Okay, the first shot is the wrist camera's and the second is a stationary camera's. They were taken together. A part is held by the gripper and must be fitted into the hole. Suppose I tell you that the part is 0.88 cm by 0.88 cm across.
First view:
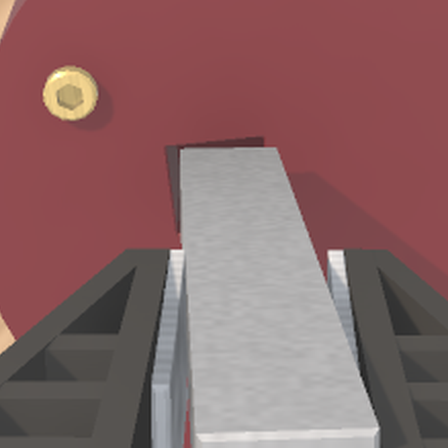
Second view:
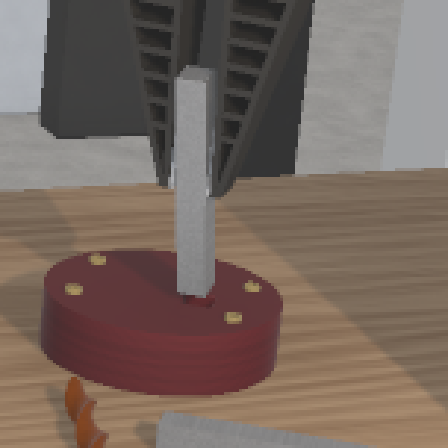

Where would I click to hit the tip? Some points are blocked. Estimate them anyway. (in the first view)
(228, 194)

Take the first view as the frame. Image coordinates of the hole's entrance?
(220, 186)

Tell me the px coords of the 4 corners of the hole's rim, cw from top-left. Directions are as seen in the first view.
(166, 147), (263, 137), (272, 224), (177, 234)

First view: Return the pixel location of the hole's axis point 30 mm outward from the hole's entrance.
(222, 354)

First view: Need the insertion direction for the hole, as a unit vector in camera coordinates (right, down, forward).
[-0.03, -0.39, 0.92]

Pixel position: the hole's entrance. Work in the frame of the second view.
(198, 299)

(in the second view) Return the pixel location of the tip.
(195, 287)

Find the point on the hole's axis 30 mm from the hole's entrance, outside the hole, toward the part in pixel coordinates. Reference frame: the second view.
(208, 201)

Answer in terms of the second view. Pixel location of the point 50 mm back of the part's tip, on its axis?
(195, 134)

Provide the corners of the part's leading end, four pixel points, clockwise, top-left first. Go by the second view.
(186, 277), (215, 283), (205, 298), (176, 292)

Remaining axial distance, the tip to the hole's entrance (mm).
3.8 mm

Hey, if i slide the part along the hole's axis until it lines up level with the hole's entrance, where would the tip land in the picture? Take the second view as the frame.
(194, 300)

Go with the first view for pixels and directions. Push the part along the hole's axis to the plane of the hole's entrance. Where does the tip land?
(228, 176)

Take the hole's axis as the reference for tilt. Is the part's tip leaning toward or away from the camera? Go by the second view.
It's leaning away from the camera.

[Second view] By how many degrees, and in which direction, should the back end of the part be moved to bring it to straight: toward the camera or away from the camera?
11°, away from the camera

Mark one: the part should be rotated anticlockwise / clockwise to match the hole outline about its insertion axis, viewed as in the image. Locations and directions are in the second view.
anticlockwise

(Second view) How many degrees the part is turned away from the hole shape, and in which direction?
6° clockwise

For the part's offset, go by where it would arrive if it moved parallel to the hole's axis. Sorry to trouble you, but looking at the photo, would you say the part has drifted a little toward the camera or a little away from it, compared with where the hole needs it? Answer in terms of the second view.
toward

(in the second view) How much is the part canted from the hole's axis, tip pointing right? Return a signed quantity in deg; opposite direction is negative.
5

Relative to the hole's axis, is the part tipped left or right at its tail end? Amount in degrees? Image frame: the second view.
Left, 5°

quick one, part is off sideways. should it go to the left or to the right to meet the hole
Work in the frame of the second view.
to the right

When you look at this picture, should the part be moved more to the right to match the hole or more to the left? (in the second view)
right
